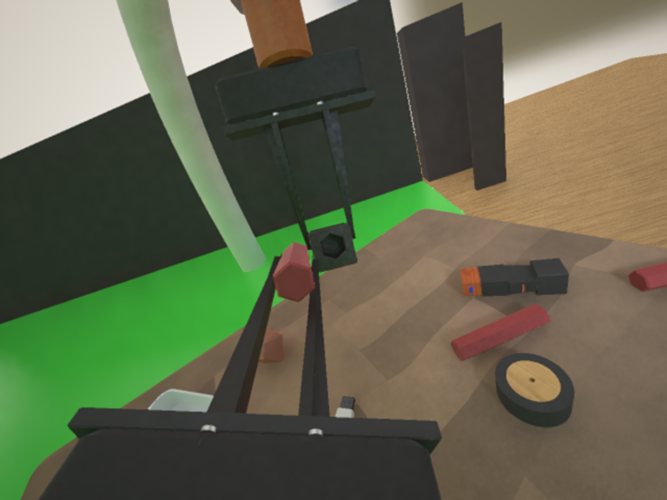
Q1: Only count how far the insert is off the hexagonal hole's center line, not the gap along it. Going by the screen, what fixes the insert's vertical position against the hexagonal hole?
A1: Bring it higher
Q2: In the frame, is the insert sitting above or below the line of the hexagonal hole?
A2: Below
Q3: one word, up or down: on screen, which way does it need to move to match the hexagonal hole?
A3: up
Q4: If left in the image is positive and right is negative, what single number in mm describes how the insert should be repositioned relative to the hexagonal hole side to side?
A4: -29.4 mm
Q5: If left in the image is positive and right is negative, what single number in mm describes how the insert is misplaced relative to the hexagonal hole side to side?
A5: +29.4 mm
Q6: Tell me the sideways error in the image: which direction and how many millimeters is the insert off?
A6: Left, 29.4 mm
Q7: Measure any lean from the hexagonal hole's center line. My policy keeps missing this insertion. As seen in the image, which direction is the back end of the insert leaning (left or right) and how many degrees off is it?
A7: Right, 4 degrees
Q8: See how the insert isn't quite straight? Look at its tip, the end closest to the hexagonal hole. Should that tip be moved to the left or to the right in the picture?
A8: Right
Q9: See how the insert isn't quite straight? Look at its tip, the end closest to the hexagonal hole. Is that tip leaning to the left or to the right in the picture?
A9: Left
